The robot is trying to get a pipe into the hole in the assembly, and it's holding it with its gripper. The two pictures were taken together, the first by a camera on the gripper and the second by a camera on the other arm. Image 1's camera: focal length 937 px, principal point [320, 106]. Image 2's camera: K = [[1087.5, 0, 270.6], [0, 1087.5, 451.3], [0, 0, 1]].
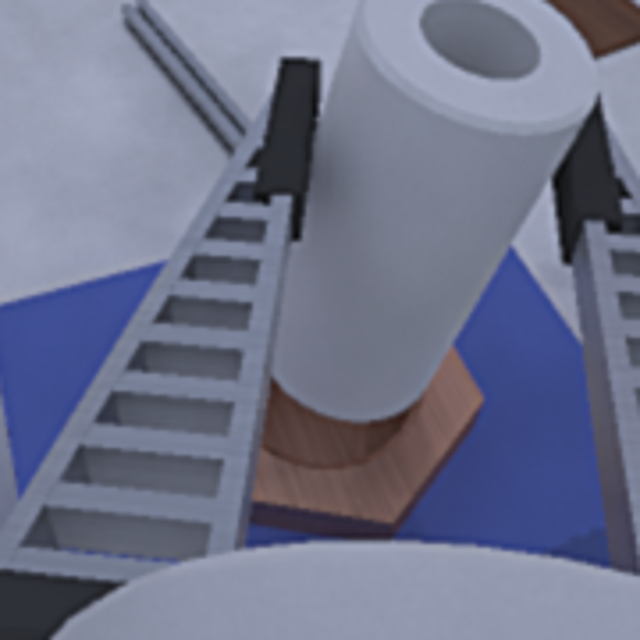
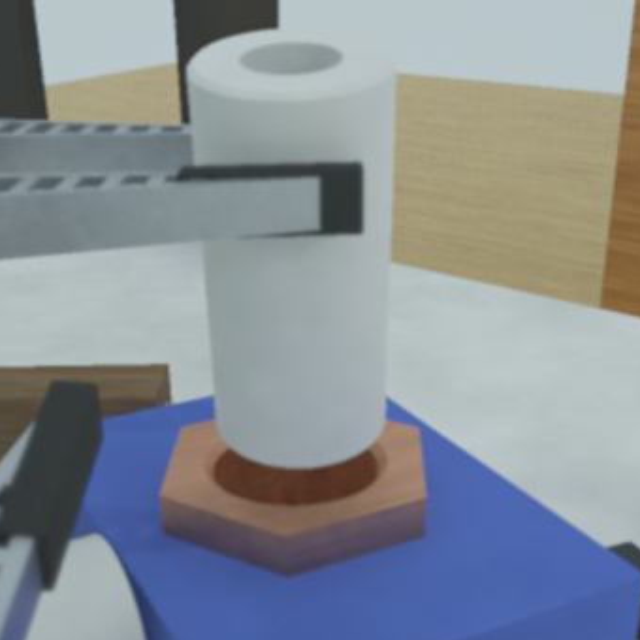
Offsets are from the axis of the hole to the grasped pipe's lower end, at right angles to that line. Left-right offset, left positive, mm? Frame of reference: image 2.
-1.4 mm
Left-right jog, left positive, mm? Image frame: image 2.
1.4 mm
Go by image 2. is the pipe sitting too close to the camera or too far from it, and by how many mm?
too close to the camera, 3.7 mm
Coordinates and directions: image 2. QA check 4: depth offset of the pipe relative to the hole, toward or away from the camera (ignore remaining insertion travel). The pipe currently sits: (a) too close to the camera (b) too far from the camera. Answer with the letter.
a
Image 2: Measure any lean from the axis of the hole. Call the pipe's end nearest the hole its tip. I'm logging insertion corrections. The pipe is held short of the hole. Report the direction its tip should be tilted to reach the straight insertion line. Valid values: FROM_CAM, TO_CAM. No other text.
TO_CAM
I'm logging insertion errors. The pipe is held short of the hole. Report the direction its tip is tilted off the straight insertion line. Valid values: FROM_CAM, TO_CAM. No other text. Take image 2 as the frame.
FROM_CAM
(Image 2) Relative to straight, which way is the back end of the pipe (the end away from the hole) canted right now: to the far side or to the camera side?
Camera side
